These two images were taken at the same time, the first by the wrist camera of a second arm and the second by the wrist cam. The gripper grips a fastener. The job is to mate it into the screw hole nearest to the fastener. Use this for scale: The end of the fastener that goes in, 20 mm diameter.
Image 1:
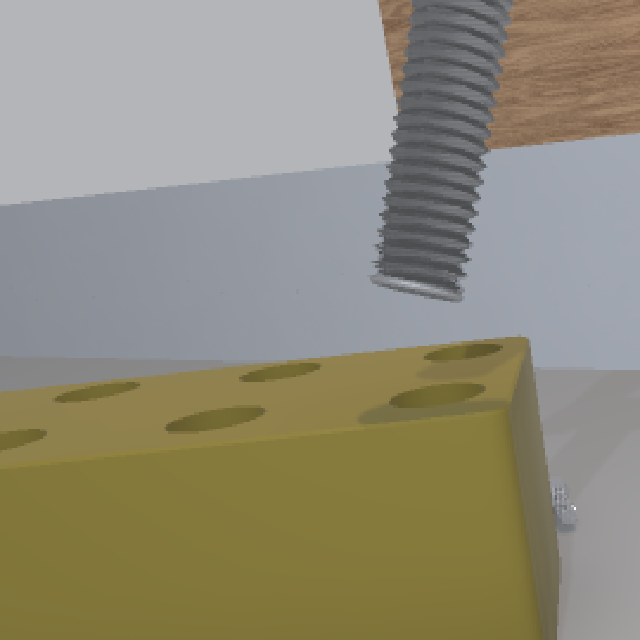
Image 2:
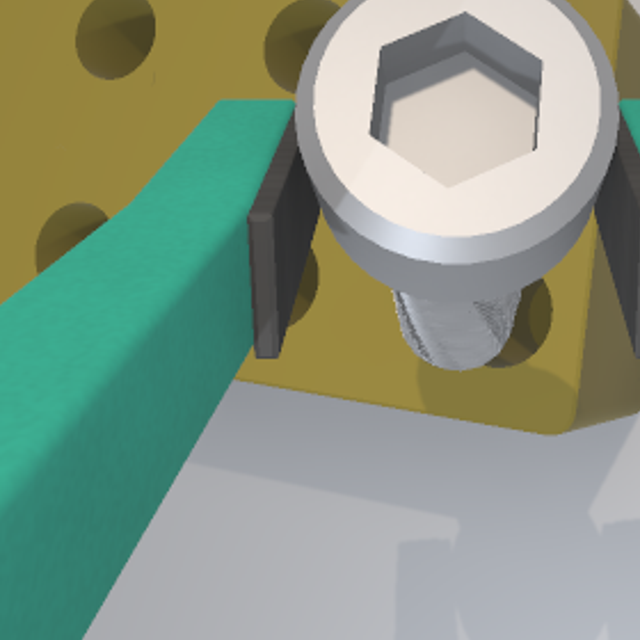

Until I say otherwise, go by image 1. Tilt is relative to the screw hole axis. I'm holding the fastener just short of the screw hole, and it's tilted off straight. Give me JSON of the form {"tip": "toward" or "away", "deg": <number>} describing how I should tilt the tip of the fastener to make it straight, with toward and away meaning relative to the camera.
{"tip": "away", "deg": 10}

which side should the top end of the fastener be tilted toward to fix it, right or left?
left

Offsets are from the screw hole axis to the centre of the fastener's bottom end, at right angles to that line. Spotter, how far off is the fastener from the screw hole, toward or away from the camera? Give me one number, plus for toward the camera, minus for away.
+1.2 mm
